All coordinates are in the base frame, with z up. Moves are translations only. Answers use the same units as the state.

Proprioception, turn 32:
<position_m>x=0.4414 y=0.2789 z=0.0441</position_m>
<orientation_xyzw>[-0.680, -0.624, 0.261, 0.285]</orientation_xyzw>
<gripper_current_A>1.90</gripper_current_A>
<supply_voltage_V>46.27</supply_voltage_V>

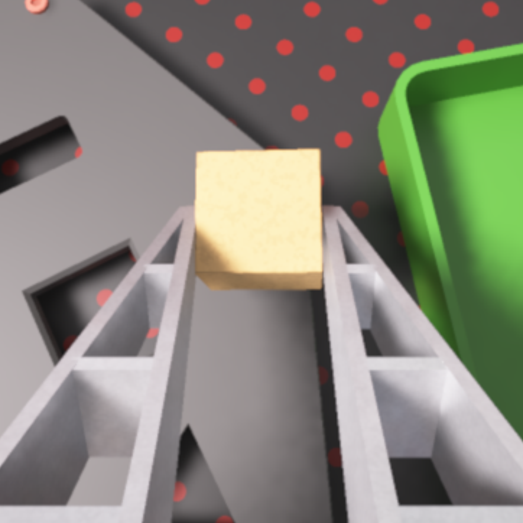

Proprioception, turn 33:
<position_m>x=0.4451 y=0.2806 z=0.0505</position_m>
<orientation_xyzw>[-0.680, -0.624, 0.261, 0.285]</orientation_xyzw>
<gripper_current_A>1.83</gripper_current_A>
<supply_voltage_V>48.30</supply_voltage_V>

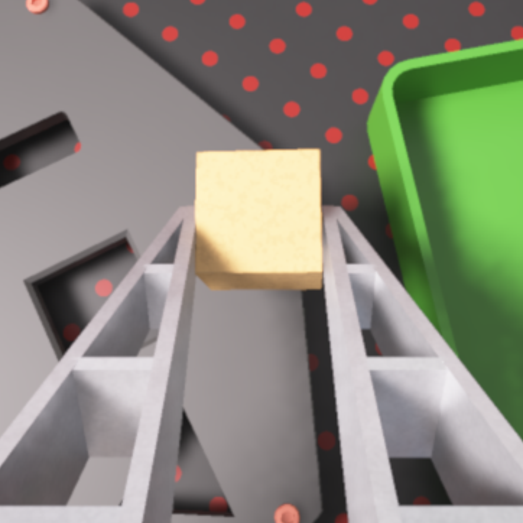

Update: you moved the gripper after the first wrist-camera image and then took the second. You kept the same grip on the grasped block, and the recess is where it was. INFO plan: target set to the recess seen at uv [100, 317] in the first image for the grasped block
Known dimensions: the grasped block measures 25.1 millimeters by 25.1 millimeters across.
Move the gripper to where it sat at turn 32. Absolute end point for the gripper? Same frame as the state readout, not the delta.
x=0.4414 y=0.2789 z=0.0441

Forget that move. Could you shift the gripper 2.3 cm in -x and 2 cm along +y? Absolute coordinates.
x=0.4221 y=0.3006 z=0.0505
